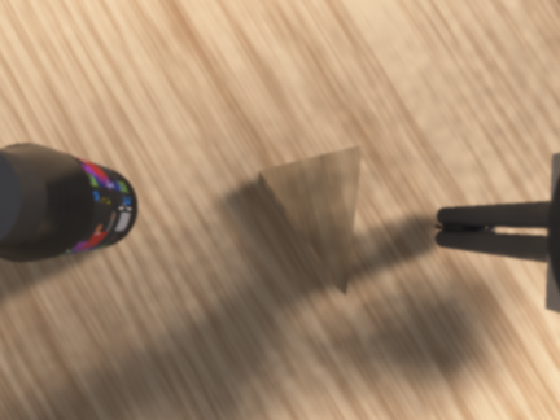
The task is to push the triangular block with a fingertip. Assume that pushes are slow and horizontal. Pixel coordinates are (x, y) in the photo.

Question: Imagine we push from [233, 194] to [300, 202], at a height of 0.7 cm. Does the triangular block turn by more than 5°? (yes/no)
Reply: yes
